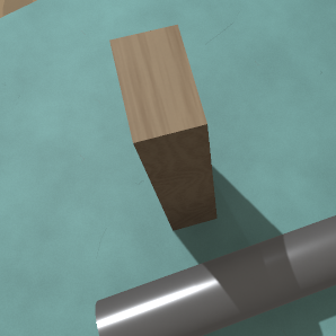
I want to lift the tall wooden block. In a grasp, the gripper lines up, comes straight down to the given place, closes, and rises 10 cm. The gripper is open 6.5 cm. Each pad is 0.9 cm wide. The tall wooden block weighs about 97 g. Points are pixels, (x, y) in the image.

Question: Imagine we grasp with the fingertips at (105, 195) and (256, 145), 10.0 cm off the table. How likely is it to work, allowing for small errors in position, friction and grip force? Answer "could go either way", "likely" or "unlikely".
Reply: could go either way
